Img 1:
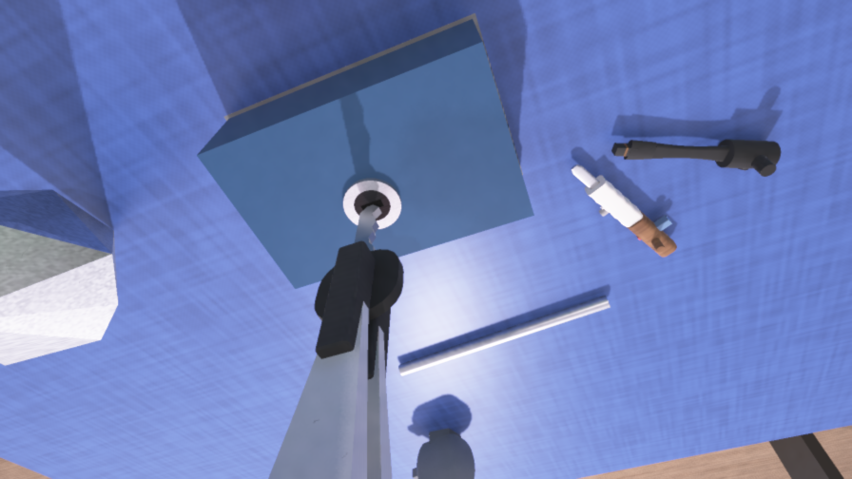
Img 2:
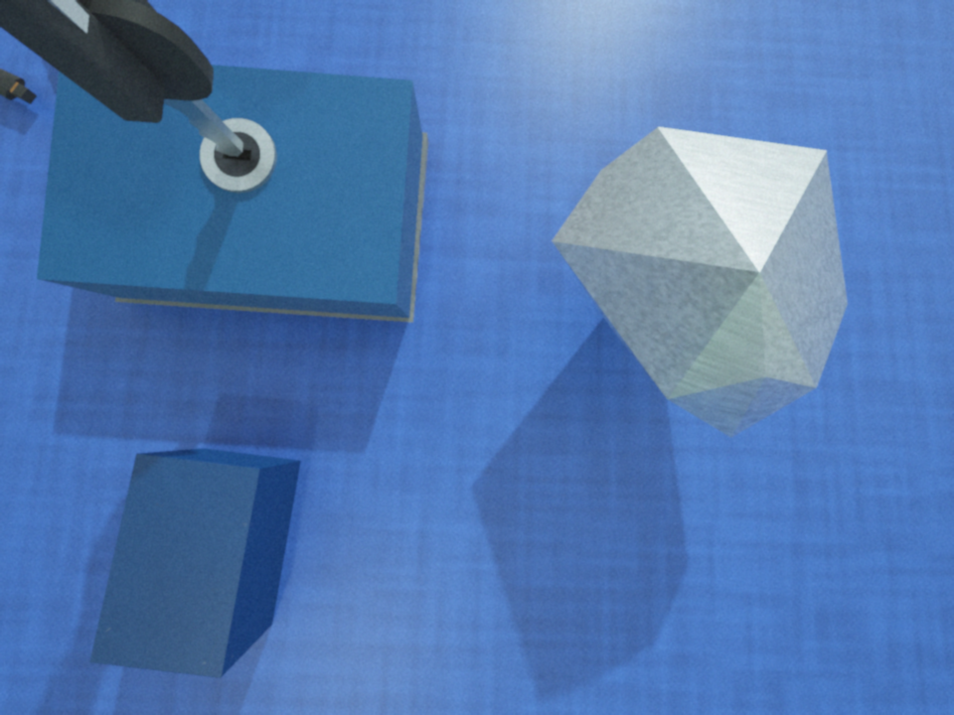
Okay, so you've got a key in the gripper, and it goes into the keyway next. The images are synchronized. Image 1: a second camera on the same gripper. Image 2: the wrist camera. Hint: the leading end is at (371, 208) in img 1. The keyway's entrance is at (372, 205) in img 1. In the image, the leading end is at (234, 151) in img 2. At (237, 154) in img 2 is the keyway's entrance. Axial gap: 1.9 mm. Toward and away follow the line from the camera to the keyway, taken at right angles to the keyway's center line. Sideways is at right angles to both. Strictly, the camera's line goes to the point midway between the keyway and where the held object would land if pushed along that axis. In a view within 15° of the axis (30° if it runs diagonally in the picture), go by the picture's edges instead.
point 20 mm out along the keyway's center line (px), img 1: (367, 237)
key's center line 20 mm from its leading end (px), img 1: (366, 240)
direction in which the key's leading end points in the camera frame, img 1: [0.00, -0.58, 0.82]
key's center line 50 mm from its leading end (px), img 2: (105, 26)
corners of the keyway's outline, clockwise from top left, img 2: (223, 148), (251, 150), (250, 160), (222, 158)
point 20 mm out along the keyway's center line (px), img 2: (199, 117)
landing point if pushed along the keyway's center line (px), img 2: (237, 154)
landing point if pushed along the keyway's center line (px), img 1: (372, 205)
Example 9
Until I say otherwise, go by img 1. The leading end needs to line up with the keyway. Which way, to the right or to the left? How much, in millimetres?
0.0 mm
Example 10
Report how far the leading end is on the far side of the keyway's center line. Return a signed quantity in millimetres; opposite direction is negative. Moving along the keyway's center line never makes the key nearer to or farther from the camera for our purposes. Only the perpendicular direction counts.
0.0
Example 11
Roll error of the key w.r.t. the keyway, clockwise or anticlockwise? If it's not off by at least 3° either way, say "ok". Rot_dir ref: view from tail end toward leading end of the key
ok
